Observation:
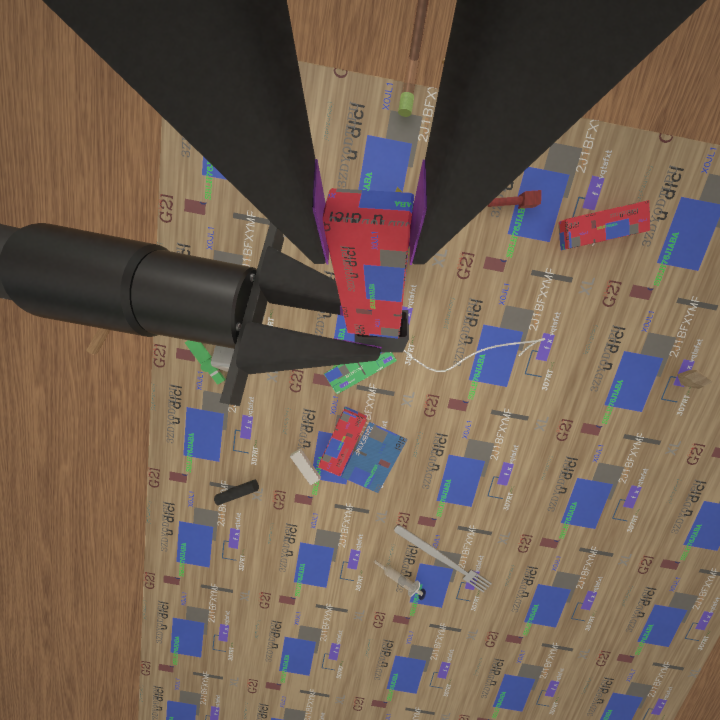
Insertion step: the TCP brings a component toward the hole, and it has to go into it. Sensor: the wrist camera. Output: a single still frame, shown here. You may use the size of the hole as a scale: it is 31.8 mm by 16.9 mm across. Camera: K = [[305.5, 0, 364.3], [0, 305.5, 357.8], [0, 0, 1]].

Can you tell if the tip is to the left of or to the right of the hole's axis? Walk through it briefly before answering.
Tip at (374, 324), hole at (381, 324)
Gap along the axis ≈ 11.3 mm
Pushed straight in, it lands at (374, 330)
Its miss has a component of 6.8 px left
Scale that way ≈ 1.59 px/mm
Offset = 6.8 / 1.59 = 4.3 mm
Answer: left

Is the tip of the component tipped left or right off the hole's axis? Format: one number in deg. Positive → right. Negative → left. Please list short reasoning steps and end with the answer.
Tip at (374, 324)
50 mm back along its center line: (371, 269)
If it were straight, that would be at (377, 287)
The difference has a component of 7.6 px left
At about 2.29 px/mm, that's 7.6 / 2.29 = 3.3 mm
Its rear end leans asin(3.3 / 50) = 4° that way, so its tip points right
Answer: 4

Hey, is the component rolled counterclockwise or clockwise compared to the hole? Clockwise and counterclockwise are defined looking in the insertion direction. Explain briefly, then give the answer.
Across its tip, its midline runs from (351, 322) to (398, 327)
Matched to the hole, that would run from (350, 325) to (398, 324)
So it's rolled about 8° clockwise
Answer: clockwise

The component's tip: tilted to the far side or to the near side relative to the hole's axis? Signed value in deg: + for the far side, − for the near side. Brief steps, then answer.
If it were straight, the component would be seen about 19° from end-on
It's seen about 29° from end-on
Its rear end leans 29 - 19 = 10° to the far side, so its tip points to the near side
Answer: -10

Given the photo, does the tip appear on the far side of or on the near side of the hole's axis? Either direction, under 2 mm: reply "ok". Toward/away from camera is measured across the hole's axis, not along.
near side

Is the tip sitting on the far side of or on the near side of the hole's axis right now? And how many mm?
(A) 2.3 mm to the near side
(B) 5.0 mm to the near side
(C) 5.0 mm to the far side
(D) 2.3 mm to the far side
B

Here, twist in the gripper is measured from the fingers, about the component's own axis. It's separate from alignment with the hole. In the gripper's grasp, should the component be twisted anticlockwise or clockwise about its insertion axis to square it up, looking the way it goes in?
Anticlockwise

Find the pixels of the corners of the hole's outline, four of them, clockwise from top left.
(356, 311), (406, 311), (407, 337), (356, 336)

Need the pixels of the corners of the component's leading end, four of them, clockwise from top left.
(352, 312), (399, 317), (397, 337), (349, 332)

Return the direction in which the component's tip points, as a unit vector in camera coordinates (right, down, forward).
[0.06, 0.39, 0.92]
